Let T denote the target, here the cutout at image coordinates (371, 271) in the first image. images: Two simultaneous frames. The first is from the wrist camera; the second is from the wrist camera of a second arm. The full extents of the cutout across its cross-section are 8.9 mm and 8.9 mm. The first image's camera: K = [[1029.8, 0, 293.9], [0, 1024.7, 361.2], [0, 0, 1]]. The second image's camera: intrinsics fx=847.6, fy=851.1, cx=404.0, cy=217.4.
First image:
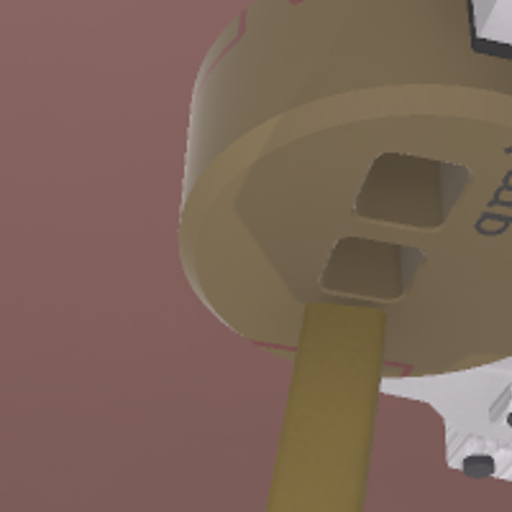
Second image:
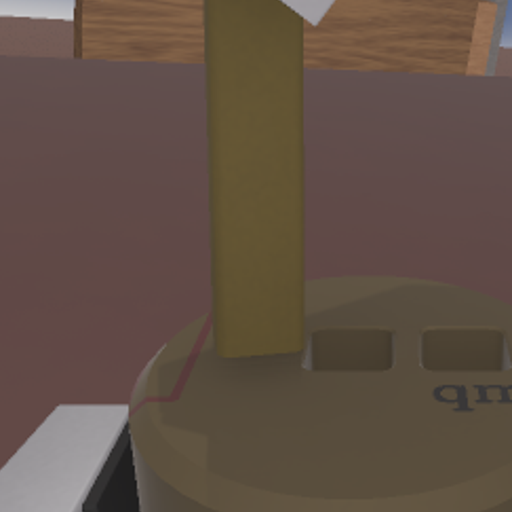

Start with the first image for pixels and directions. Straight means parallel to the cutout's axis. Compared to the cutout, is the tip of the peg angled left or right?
Right.

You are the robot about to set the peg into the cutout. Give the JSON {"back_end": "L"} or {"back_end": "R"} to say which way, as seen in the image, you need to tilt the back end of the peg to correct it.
{"back_end": "R"}

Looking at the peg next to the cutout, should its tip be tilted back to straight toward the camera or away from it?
Its tip should be tilted back toward the camera.

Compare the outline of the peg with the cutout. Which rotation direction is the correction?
Clockwise

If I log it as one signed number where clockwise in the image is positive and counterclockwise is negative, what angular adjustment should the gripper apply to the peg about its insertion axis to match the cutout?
17°

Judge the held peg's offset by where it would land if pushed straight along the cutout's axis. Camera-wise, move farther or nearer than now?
Nearer

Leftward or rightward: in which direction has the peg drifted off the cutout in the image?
Leftward

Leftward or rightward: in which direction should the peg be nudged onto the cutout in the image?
Rightward

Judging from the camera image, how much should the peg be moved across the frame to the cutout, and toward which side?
2.8 mm toward the right
